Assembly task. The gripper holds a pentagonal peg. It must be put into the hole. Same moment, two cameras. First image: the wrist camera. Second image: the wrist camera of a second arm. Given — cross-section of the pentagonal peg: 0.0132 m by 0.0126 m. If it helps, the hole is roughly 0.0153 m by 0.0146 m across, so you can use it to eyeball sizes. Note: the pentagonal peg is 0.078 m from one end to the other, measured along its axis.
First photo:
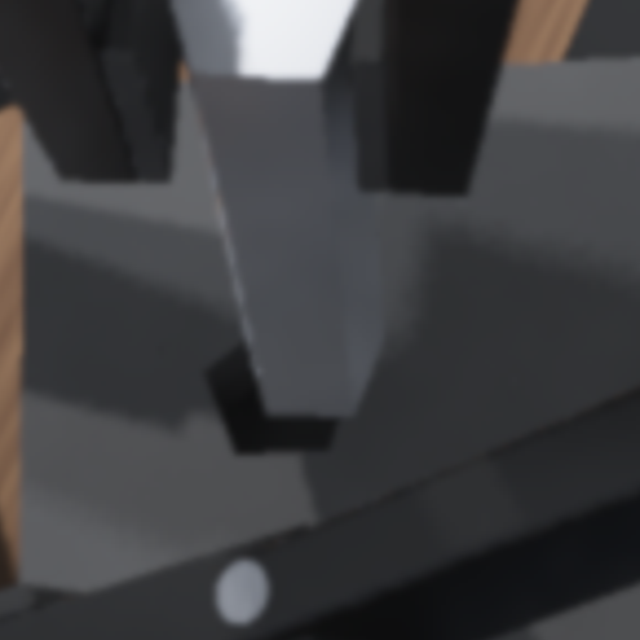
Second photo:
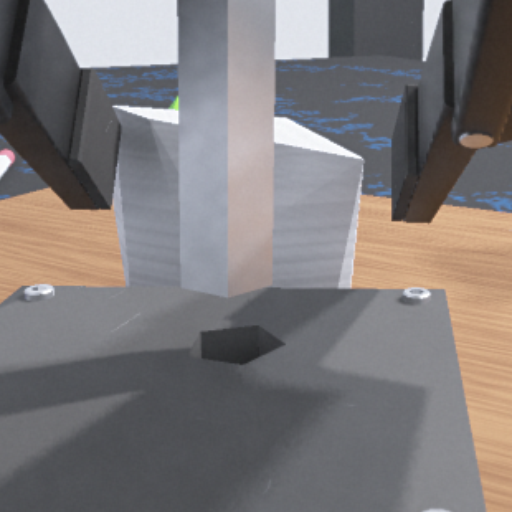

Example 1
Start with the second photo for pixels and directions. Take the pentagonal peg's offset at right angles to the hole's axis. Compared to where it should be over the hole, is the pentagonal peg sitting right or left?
left
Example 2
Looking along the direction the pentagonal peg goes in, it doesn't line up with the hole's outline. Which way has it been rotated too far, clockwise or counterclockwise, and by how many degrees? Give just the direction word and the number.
clockwise 6
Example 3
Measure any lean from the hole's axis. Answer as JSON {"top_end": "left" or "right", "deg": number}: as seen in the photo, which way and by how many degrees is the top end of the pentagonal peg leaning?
{"top_end": "right", "deg": 2}
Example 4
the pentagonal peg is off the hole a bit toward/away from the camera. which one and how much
toward, 4 mm
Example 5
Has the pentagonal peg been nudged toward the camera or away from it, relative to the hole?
Toward it
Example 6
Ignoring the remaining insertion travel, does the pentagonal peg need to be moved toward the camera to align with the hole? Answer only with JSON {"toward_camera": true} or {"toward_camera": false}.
{"toward_camera": false}
